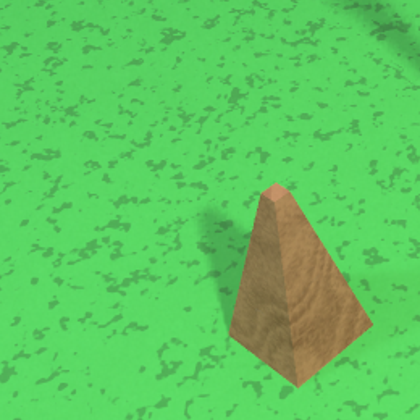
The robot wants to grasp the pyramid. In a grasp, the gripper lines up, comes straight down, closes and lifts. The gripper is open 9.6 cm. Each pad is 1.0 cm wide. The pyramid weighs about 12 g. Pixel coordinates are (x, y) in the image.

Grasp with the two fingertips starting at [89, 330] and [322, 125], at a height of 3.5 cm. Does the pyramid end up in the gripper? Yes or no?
No
